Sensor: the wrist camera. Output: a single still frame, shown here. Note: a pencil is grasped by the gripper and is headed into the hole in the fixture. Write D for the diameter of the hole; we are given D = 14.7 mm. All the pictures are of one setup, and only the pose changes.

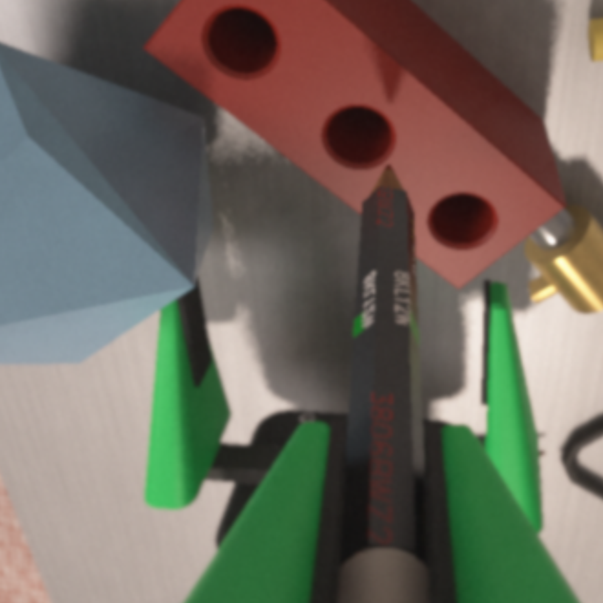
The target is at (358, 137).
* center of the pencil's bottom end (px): (388, 166)
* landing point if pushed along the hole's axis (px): (391, 140)
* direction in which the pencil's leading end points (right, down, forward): [0.01, -0.53, 0.85]

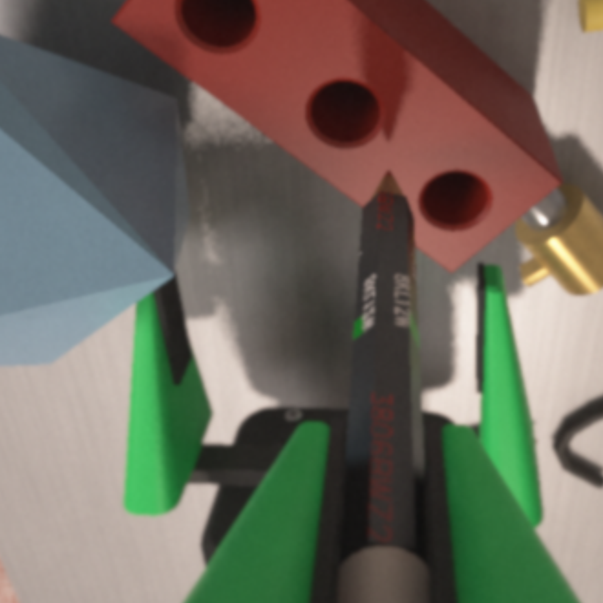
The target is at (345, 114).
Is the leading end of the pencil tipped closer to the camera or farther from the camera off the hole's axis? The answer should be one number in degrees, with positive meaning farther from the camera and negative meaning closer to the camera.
1
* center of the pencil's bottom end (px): (388, 172)
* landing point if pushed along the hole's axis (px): (388, 158)
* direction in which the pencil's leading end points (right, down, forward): [0.01, -0.52, 0.86]

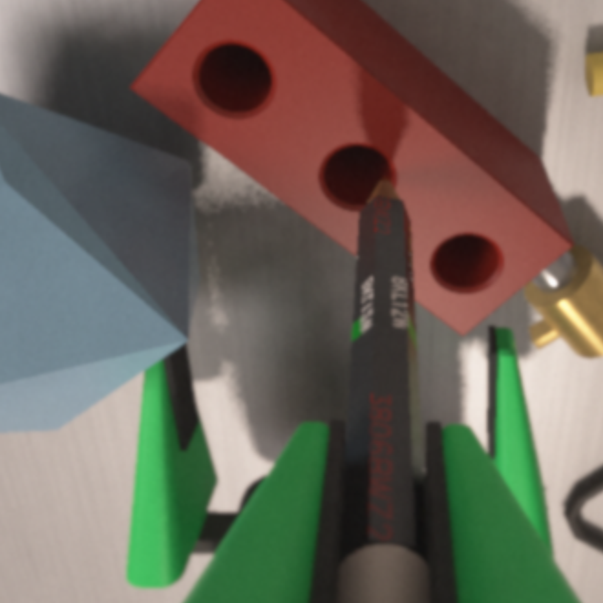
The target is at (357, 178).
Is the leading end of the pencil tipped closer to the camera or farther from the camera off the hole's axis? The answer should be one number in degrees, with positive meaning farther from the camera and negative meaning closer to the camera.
-2
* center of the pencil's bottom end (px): (385, 177)
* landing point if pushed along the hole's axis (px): (385, 177)
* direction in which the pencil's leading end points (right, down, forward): [0.00, -0.50, 0.87]
